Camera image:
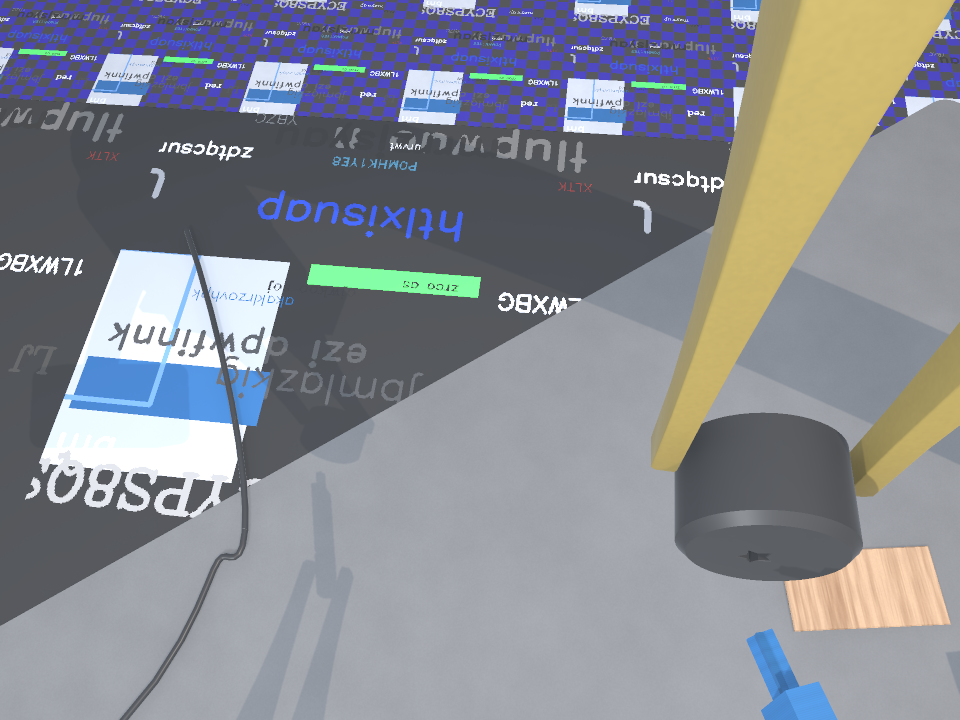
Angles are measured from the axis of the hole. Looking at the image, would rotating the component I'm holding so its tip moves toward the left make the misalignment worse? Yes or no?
Yes
